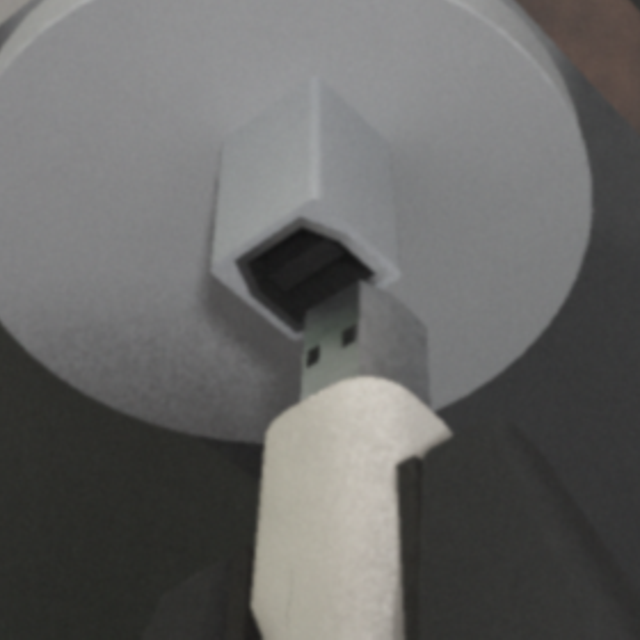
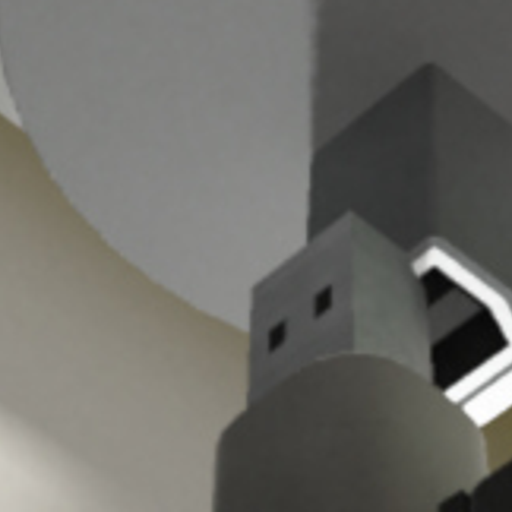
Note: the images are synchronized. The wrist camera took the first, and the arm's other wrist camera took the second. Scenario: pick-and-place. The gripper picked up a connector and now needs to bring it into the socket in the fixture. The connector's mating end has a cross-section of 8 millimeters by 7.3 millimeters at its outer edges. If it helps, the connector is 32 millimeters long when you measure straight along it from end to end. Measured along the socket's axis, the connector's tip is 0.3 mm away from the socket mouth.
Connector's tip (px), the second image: [345, 280]
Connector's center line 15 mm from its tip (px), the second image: [350, 490]

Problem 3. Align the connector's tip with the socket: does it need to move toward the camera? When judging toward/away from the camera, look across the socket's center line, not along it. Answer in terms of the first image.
Yes
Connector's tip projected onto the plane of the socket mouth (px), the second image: [345, 276]
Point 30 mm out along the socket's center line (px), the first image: [303, 618]
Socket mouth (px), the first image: [305, 271]
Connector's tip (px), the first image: [360, 320]

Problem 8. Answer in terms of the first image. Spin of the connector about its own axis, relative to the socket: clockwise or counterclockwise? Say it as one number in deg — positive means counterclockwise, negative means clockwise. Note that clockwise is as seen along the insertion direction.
-1.4

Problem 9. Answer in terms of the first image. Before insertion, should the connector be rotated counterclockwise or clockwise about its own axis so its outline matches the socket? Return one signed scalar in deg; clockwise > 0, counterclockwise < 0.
-1.4

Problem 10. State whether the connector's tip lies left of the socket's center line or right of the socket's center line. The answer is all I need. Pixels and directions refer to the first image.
Right
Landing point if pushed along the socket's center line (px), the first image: [360, 317]
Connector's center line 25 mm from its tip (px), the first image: [358, 597]

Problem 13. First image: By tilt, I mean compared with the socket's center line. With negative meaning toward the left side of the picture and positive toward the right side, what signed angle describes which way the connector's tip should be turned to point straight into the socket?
-2.1°

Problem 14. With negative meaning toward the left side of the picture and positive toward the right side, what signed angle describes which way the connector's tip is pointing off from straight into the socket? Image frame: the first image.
+2.1°
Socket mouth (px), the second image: [430, 336]
